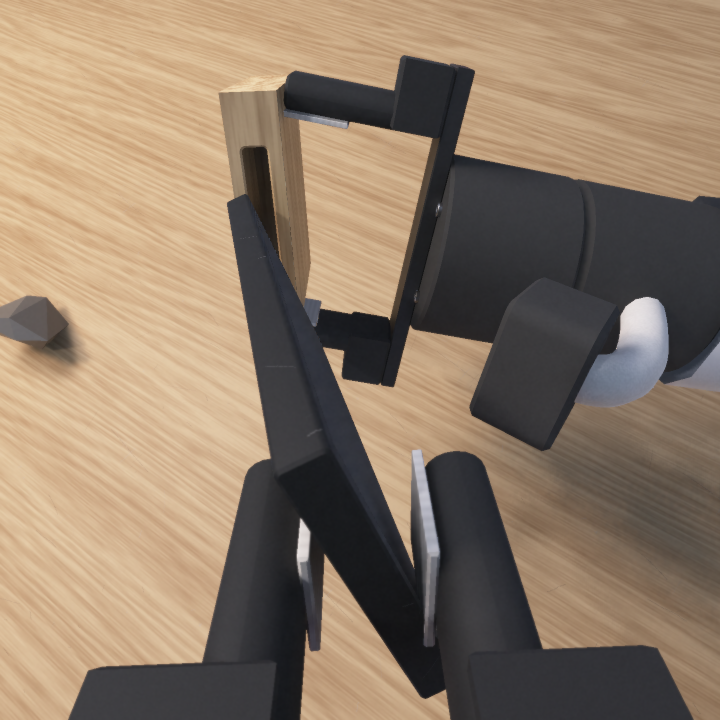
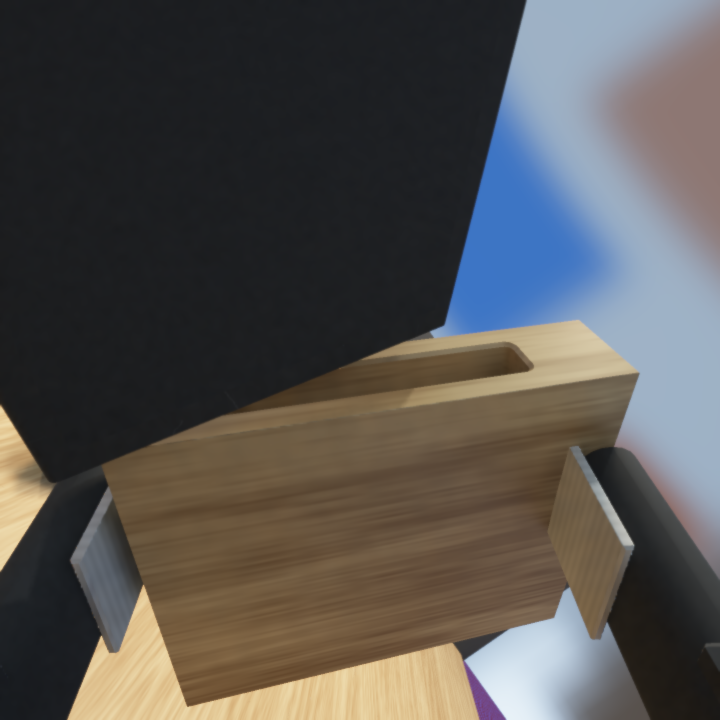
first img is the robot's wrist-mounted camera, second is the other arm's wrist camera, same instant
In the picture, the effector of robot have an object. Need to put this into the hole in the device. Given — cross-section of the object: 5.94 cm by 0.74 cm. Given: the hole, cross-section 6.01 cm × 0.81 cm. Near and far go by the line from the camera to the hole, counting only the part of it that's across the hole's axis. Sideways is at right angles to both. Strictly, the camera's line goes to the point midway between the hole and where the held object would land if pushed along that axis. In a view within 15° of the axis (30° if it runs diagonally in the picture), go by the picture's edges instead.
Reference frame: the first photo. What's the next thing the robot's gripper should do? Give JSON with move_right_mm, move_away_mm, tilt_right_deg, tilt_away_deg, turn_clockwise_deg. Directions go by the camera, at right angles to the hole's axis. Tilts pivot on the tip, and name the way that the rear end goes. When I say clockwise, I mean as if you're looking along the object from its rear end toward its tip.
{"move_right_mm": -7.5, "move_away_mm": -9.4, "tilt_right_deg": -12, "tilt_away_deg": 6, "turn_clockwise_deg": 19}
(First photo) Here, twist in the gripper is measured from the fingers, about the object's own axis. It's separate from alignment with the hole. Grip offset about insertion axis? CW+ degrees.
-19°
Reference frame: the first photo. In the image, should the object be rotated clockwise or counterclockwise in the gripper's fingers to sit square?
clockwise
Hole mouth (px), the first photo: [265, 240]
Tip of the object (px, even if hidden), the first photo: [276, 276]
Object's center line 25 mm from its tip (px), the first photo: [286, 305]
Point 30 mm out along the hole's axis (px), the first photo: [252, 273]
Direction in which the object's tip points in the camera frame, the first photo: [-0.25, -0.48, 0.84]
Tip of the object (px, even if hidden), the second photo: [269, 376]
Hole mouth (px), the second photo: [345, 379]
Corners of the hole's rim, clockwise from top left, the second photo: [144, 390], [510, 342], [533, 368], [139, 424]
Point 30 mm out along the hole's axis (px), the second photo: [342, 184]
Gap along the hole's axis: 4.5 mm
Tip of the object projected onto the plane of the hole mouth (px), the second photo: [271, 401]
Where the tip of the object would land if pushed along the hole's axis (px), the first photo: [278, 271]
